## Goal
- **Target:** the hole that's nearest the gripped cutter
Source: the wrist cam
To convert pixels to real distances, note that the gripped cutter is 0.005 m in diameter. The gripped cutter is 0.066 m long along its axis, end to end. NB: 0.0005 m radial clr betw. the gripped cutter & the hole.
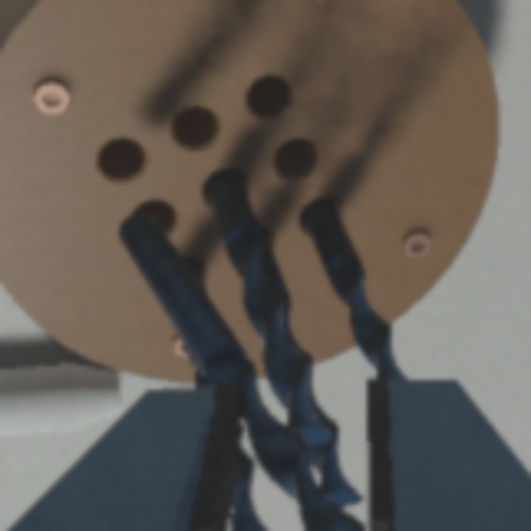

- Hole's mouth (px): x=122, y=159
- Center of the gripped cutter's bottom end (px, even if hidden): x=137, y=228
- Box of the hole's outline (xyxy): [98, 139, 145, 179]
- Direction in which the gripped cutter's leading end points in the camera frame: [-0.47, -0.48, 0.74]
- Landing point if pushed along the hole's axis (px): x=125, y=172
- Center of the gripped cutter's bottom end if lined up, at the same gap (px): x=134, y=214
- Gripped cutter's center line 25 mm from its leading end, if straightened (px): x=164, y=354
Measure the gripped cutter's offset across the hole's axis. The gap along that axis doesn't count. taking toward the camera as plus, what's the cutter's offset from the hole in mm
-1.9 mm
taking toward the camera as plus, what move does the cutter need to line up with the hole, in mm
+1.9 mm
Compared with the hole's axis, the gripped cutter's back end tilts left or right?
Right
